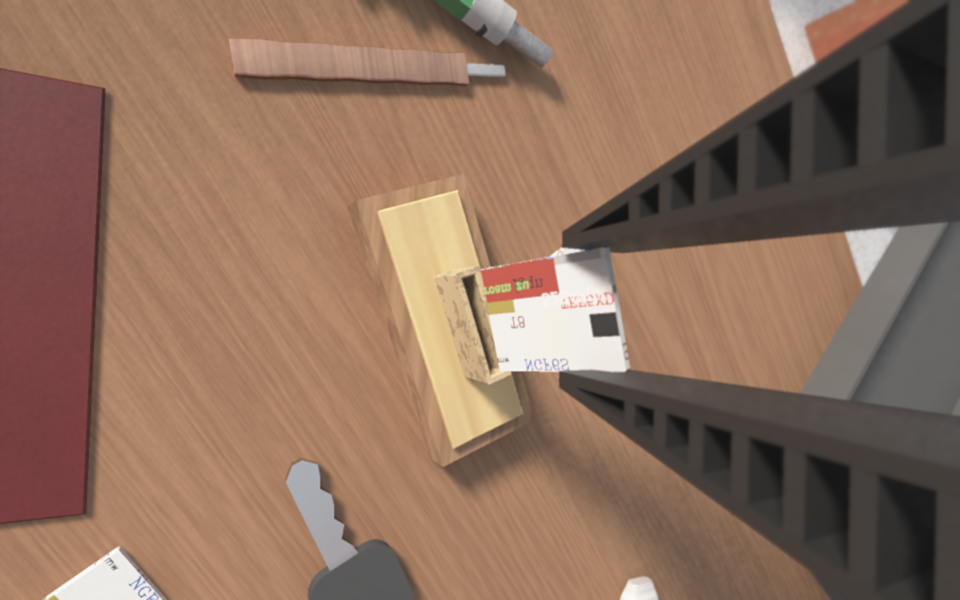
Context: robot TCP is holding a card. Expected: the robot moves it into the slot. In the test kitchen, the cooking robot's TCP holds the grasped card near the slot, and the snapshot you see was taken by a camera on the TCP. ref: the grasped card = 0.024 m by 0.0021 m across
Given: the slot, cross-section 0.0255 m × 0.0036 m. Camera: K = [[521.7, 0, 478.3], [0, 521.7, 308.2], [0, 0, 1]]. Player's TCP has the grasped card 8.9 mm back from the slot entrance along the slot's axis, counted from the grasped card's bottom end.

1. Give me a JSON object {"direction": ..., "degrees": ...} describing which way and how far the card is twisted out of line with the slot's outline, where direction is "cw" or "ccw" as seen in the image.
{"direction": "cw", "degrees": 7}

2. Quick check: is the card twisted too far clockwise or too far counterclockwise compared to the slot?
clockwise

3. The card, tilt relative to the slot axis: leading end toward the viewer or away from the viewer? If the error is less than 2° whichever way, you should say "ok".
Toward

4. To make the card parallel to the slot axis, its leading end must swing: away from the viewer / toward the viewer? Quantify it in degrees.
19° away

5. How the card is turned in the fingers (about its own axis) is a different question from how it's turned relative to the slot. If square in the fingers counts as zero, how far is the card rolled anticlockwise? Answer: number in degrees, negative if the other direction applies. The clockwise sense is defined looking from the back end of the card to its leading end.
12

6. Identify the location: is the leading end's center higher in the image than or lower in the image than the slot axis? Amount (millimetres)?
2 mm higher

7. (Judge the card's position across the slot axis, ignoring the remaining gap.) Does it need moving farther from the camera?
Yes.

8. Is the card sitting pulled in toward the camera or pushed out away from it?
Pulled in toward the camera, 2 mm.

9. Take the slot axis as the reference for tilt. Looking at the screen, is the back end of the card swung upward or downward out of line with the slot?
upward

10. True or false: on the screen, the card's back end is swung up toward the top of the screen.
True
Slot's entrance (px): (483, 325)
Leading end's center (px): (492, 319)
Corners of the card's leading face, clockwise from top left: (479, 269), (485, 268), (505, 368), (499, 371)
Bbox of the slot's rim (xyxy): [463, 274, 503, 375]
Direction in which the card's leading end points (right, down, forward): [-0.72, 0.08, 0.69]
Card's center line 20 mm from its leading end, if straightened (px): (540, 322)
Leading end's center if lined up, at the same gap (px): (501, 327)
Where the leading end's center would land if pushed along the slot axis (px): (475, 318)
